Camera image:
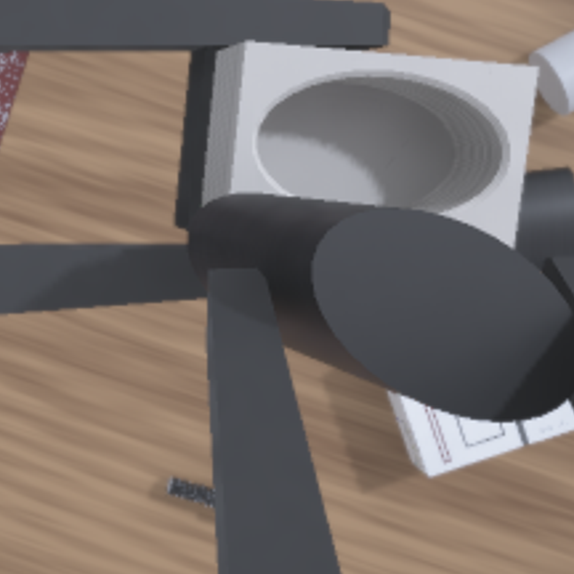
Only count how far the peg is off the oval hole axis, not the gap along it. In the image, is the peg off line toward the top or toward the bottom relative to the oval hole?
Toward the bottom

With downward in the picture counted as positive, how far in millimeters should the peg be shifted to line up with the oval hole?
-19.7 mm

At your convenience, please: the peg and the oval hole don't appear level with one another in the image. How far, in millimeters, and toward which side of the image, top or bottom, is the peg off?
Toward the bottom, 19.7 mm

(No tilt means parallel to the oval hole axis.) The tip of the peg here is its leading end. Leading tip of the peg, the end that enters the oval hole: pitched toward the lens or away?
Toward the lens

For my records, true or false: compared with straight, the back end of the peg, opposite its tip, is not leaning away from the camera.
False

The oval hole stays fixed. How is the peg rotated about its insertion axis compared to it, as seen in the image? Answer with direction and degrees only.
clockwise 23 degrees

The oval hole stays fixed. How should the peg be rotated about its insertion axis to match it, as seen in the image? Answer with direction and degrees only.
counterclockwise 23 degrees

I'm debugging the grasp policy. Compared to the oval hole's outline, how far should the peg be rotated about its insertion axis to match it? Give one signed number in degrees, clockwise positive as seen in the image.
-23°

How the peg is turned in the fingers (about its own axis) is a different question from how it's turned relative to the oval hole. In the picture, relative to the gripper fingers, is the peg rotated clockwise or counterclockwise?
It's rotated clockwise.

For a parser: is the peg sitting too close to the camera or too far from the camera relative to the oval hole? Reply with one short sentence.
It is too close to the camera.

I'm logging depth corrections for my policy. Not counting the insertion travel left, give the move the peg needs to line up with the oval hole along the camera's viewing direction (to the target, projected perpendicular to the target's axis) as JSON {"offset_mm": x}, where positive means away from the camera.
{"offset_mm": 9.9}

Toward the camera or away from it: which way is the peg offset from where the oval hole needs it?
Toward
